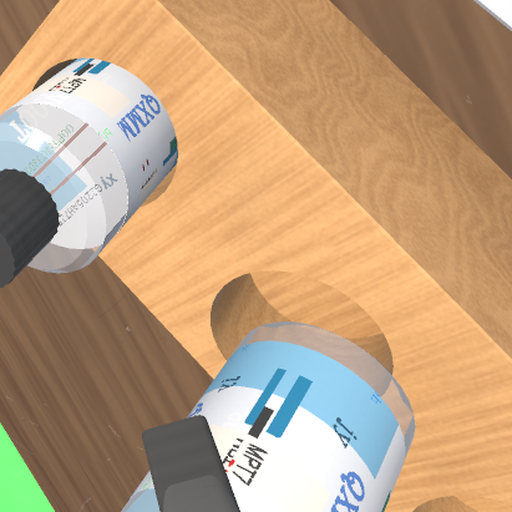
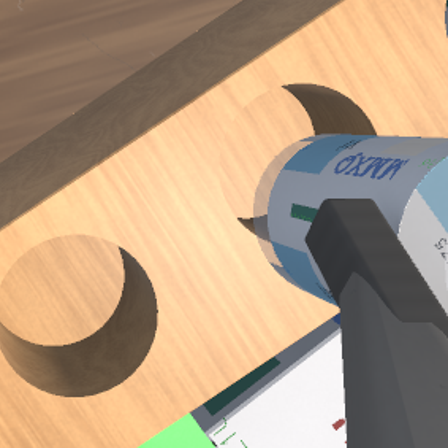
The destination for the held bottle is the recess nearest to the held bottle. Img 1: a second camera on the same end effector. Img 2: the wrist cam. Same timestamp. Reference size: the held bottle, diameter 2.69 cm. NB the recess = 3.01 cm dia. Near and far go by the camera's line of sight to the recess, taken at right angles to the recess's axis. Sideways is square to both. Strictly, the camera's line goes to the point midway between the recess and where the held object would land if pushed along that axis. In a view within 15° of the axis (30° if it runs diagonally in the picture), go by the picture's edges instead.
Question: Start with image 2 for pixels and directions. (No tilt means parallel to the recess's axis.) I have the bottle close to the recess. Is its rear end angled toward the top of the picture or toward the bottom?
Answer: Top

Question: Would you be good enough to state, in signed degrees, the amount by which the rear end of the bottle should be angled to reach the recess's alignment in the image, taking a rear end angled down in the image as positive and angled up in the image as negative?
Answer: +5.9°

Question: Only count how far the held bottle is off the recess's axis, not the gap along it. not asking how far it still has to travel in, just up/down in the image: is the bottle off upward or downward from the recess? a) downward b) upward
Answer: a

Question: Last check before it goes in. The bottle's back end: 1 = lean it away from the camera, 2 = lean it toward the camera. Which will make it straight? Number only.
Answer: 1
